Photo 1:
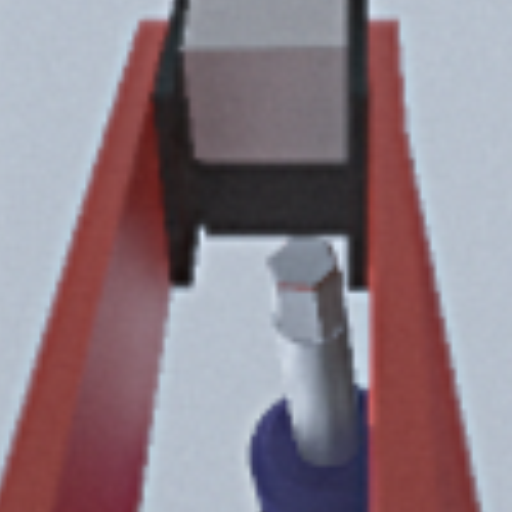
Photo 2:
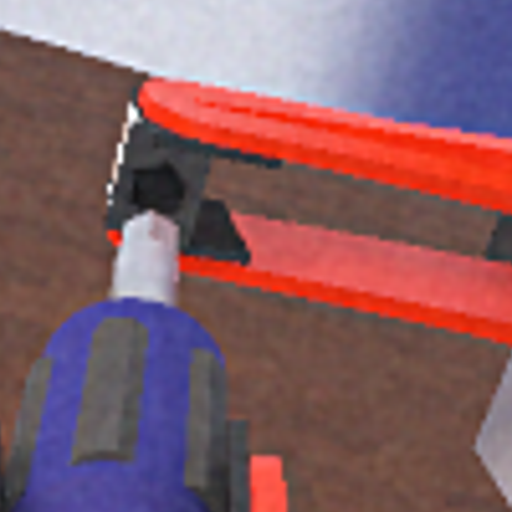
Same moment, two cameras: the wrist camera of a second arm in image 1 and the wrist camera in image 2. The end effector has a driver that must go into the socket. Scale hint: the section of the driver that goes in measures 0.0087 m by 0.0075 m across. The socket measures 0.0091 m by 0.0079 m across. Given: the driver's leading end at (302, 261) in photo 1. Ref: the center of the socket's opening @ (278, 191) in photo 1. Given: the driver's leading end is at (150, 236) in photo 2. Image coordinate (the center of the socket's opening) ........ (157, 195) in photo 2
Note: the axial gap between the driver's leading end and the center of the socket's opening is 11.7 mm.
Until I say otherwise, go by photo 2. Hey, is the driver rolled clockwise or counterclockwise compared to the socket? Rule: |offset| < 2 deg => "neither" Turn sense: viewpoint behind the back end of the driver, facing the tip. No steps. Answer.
Counterclockwise

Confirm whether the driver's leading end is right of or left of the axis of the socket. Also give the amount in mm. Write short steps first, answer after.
Tip at (150, 236), socket at (157, 195)
Gap along the axis ≈ 11.7 mm
Pushed straight in, it lands at (153, 208)
Its miss has a component of 3.6 px left
Scale that way ≈ 6.65 px/mm
Offset = 3.6 / 6.65 = 0.5 mm
Final answer: 0.5 mm left

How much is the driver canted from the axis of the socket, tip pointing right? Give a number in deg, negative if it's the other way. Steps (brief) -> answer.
Tip at (150, 236)
50 mm back along its center line: (128, 423)
If it were straight, that would be at (138, 400)
The difference has a component of 8.4 px left
At about 8.92 px/mm, that's 8.4 / 8.92 = 0.9 mm
Its back end leans asin(0.9 / 50) = 1° that way, so its tip points right
Final answer: 1

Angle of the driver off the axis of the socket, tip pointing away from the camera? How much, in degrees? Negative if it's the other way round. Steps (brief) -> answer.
Tip at (150, 236)
50 mm back along its center line: (128, 423)
If it were straight, that would be at (138, 400)
The difference has a component of 23.6 px farther from the camera
At about 7.83 px/mm, that's 23.6 / 7.83 = 3.0 mm
Its back end leans asin(3.0 / 50) = 3° that way, so its tip points closer to the camera
Final answer: -3

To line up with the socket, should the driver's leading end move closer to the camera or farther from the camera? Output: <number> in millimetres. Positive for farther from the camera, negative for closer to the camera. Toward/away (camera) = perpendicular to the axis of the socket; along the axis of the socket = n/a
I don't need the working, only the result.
-2.1

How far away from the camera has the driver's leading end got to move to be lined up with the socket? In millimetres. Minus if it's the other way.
-2.1
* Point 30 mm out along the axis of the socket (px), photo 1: (288, 357)
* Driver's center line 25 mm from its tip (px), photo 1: (321, 386)
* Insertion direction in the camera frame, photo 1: [0.00, -0.77, -0.64]
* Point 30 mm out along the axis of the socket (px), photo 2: (152, 272)
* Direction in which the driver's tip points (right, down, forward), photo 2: [0.02, -0.56, 0.83]
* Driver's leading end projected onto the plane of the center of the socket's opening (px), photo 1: (299, 190)

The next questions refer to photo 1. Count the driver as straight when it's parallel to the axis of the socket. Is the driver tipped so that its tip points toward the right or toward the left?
Its tip points toward the left.

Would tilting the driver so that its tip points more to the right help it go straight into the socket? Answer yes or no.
yes
